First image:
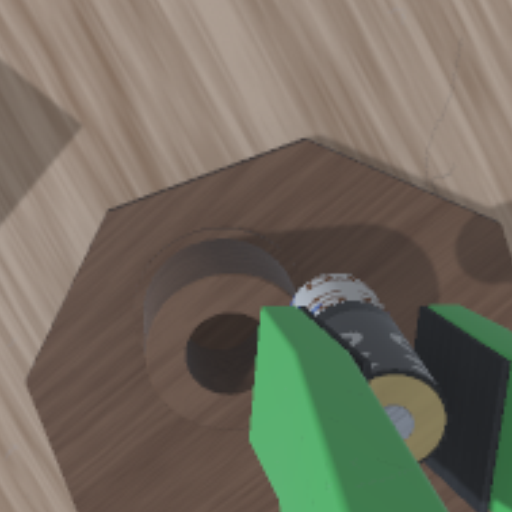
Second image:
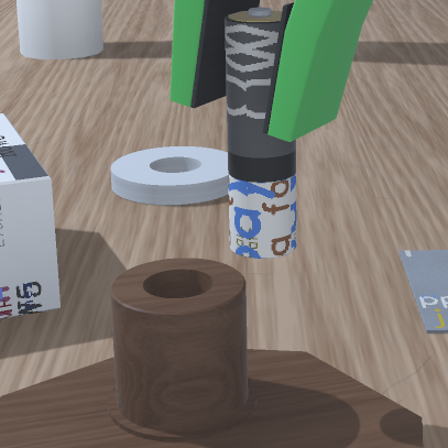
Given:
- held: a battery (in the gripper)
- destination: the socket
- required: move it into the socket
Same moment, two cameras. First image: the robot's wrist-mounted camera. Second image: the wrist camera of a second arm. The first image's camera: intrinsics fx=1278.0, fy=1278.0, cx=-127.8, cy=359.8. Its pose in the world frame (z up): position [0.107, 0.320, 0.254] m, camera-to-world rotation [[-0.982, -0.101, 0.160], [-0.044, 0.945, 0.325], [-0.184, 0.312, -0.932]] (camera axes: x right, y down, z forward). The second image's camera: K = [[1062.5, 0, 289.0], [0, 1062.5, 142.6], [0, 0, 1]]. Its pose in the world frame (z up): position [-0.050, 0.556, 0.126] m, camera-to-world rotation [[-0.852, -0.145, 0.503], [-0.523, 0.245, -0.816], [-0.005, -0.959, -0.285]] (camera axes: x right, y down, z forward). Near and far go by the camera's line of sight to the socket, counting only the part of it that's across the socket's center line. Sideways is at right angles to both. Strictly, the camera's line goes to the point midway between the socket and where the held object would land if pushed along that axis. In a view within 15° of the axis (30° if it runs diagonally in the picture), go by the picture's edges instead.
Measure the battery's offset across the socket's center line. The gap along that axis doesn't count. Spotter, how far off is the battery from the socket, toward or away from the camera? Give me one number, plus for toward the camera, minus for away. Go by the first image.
+3.0 mm
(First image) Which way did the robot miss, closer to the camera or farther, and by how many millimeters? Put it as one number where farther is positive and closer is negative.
-3.0 mm
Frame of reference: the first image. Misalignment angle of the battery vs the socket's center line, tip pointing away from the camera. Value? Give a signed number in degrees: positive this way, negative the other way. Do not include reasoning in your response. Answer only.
0
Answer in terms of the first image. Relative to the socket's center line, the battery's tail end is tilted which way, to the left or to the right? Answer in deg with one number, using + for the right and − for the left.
0
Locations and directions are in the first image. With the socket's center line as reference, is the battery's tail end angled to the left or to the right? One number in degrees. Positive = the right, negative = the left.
0
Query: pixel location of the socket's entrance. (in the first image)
[229, 354]
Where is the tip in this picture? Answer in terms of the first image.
[333, 314]
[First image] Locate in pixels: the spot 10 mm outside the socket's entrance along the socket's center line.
[234, 372]
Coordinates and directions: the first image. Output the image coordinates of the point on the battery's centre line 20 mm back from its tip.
[353, 351]
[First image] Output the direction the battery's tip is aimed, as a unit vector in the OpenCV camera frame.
[0.18, -0.31, 0.93]
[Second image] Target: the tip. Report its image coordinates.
[263, 247]
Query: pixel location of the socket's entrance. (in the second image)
[178, 283]
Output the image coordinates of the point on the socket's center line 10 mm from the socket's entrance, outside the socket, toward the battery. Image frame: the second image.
[176, 240]
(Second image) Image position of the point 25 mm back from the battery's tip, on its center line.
[261, 135]
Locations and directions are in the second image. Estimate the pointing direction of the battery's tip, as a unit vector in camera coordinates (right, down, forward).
[0.01, 0.96, 0.28]
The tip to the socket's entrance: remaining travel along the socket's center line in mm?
7.6 mm
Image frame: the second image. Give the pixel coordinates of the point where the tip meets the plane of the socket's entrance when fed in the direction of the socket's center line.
[263, 279]
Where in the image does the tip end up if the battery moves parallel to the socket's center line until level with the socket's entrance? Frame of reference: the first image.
[326, 302]
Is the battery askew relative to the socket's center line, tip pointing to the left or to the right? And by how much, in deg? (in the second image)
0°
